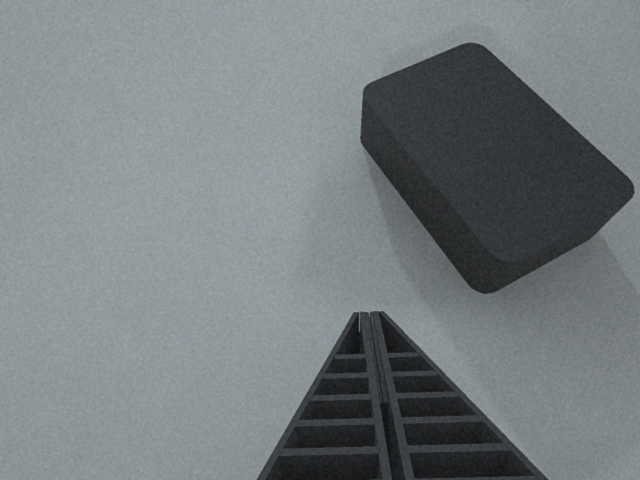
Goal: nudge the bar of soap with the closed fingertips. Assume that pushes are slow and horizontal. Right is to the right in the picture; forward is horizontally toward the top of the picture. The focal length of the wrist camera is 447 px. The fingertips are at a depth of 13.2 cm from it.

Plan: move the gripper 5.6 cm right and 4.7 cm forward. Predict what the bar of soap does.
It slides, and turns counterclockwise by about 25° (seen from above).

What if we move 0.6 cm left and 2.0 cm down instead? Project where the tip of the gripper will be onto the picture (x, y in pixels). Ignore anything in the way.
(345, 353)
